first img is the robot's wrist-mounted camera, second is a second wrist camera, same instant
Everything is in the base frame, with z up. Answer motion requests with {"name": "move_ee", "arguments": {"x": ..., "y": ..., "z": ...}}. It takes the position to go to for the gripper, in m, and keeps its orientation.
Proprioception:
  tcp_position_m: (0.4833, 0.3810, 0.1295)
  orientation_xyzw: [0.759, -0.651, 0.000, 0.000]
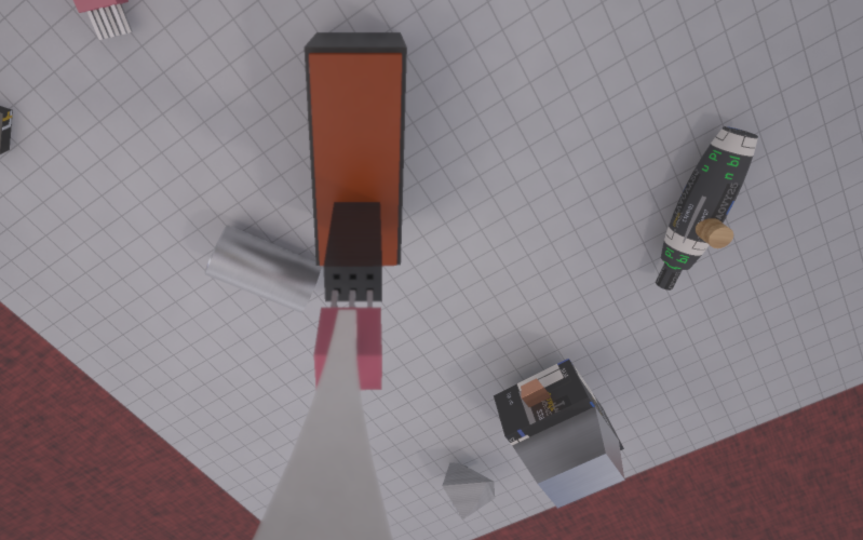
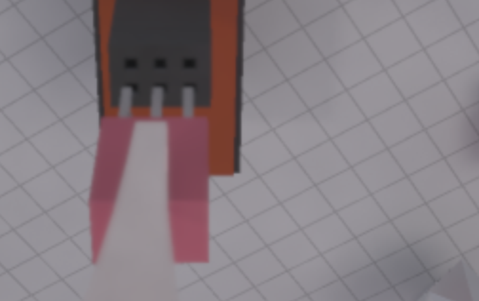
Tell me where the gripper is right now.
(0.4833, 0.3810, 0.1295)
